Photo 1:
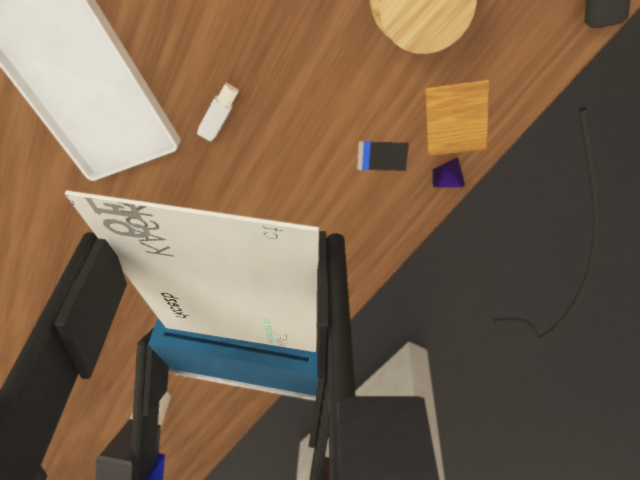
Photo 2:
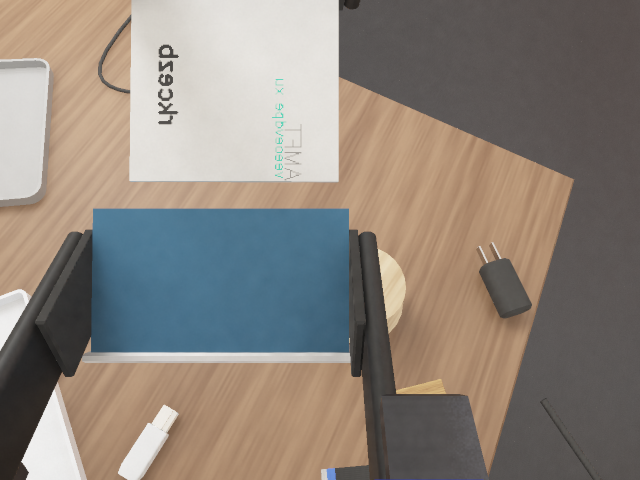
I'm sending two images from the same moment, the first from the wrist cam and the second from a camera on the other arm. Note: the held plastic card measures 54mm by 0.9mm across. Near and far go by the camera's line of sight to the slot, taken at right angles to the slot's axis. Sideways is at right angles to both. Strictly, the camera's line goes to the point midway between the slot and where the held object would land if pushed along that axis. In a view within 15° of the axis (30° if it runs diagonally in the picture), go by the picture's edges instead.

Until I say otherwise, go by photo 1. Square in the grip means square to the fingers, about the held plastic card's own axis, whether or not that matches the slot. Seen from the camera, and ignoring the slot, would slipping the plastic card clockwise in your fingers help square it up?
No

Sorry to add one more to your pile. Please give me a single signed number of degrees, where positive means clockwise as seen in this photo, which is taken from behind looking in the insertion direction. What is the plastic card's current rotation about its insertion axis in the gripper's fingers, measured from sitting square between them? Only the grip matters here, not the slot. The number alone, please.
9.3
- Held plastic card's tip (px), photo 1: (240, 338)
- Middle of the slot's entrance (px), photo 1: (236, 346)
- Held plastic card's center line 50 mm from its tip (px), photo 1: (217, 281)
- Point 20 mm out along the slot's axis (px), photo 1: (228, 328)
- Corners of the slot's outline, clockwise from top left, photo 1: (167, 332), (306, 356), (305, 360), (166, 335)
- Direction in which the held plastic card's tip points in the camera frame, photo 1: [-0.01, 0.48, 0.88]
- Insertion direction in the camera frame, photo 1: [-0.01, 0.48, 0.88]
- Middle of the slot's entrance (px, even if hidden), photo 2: (224, 210)
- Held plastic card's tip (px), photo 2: (234, 182)
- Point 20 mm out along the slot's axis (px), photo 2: (225, 133)
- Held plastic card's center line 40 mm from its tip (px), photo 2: (235, 30)
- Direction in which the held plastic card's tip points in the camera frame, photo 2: [0.00, 1.00, -0.03]
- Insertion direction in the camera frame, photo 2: [0.00, 1.00, -0.03]
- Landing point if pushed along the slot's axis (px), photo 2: (234, 210)
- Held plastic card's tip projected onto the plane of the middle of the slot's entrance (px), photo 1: (242, 345)

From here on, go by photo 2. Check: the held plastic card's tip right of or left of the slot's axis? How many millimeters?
Right, 2.5 mm
